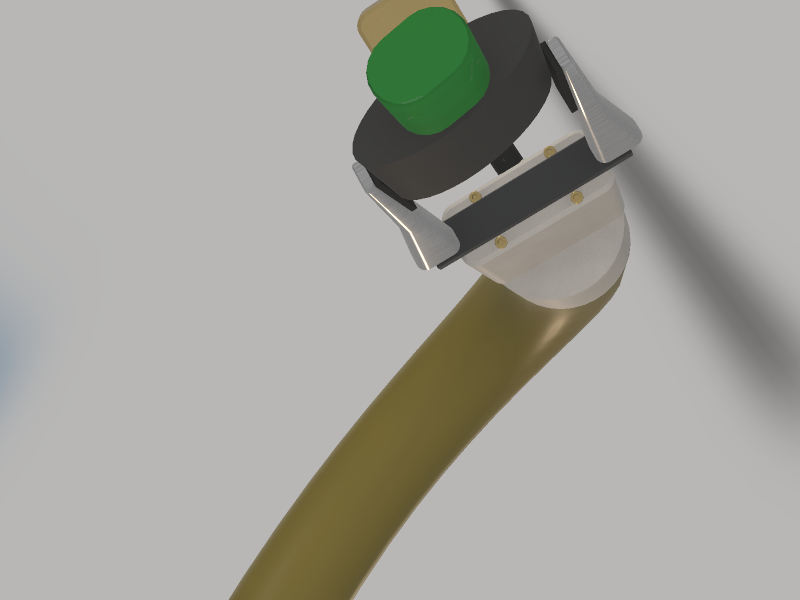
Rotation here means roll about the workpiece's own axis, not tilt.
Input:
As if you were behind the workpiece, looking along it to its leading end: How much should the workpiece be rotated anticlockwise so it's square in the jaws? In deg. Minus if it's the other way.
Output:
8
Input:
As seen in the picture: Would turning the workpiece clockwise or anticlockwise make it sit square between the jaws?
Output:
Clockwise
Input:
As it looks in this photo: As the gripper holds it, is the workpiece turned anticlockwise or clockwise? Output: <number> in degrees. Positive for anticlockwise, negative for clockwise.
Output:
8
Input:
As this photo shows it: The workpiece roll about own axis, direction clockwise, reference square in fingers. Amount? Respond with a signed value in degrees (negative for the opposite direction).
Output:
-8
